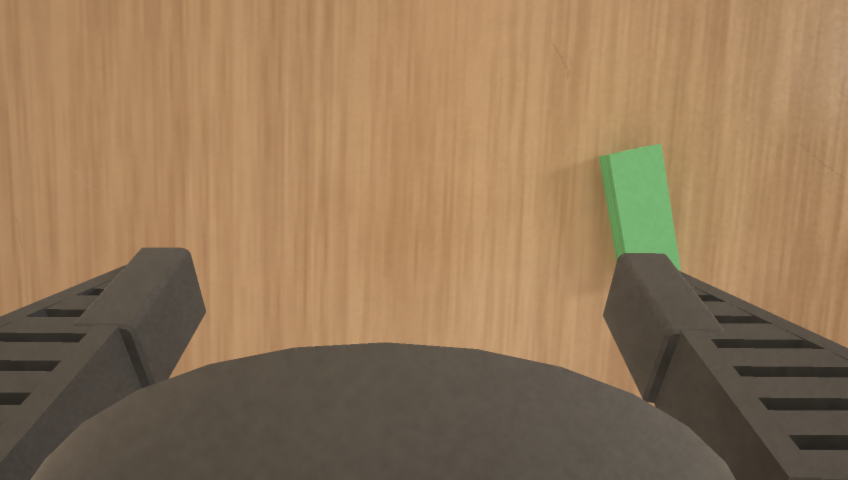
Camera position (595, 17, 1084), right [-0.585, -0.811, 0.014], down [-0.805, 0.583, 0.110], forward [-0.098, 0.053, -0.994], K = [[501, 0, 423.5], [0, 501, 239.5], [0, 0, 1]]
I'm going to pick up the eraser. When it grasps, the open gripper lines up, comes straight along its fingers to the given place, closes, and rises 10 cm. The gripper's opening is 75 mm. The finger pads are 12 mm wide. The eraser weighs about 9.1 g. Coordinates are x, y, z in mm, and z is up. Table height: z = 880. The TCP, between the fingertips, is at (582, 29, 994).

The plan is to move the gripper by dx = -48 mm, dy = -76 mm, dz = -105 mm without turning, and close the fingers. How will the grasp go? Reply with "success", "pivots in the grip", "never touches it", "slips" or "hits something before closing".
success

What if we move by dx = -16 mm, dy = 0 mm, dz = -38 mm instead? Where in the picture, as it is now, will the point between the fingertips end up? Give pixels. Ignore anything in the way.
(444, 303)

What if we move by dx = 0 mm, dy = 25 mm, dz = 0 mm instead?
(298, 360)

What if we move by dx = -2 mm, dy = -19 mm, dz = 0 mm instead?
(496, 233)

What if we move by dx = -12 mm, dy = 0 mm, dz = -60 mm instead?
(432, 275)
